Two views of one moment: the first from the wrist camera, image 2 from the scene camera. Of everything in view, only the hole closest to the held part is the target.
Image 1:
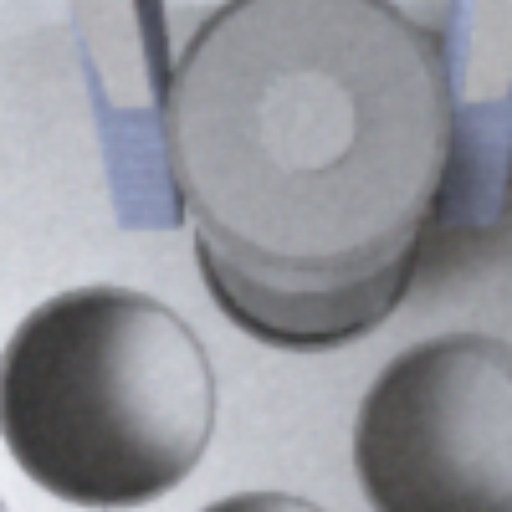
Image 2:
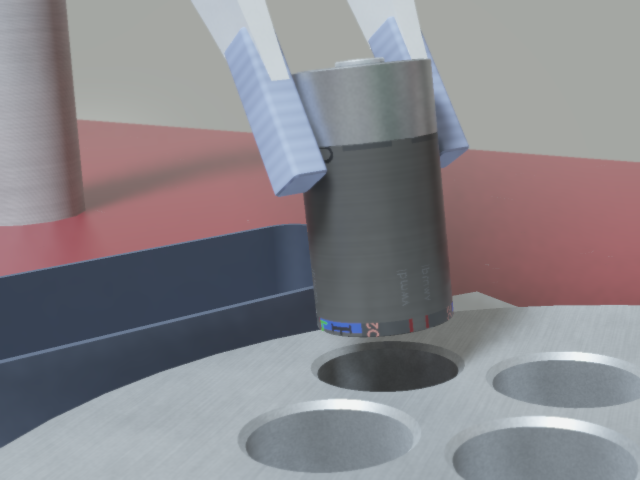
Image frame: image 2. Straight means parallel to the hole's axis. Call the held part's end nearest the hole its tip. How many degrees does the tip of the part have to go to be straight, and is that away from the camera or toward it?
3°, away from the camera

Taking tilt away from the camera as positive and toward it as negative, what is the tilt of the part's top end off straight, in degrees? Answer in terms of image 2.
+3°

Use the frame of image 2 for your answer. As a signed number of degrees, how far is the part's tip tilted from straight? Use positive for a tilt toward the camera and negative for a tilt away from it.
+3°

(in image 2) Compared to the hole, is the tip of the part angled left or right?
Right.

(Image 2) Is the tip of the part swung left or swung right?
It's swung right.
